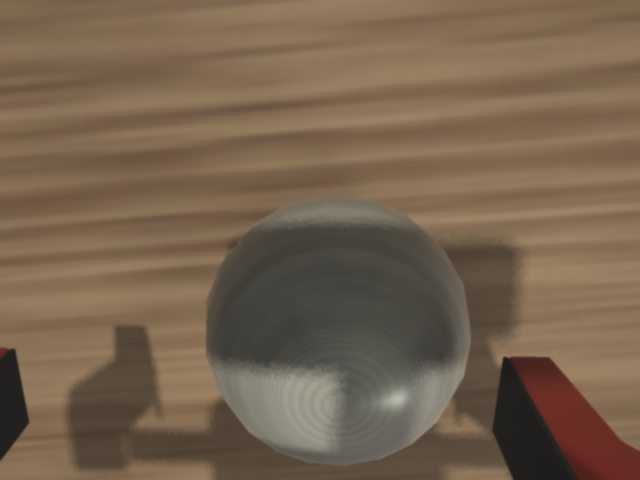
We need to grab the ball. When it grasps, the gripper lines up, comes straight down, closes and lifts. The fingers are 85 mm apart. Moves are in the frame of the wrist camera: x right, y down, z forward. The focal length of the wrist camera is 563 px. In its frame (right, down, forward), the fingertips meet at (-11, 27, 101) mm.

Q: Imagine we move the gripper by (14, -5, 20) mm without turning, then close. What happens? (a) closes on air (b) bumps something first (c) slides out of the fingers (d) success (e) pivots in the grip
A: d
